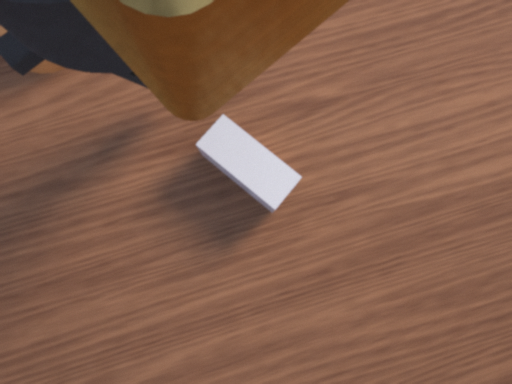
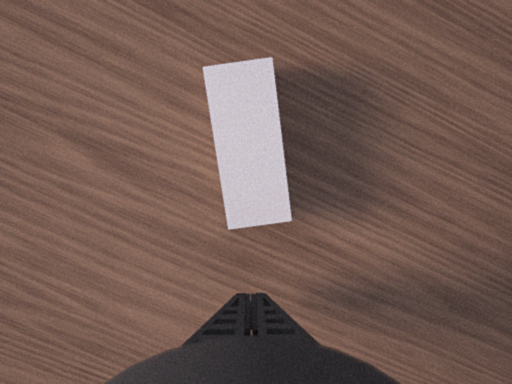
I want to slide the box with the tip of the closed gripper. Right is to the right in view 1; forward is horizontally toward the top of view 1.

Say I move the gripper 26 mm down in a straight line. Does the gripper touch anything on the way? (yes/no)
yes
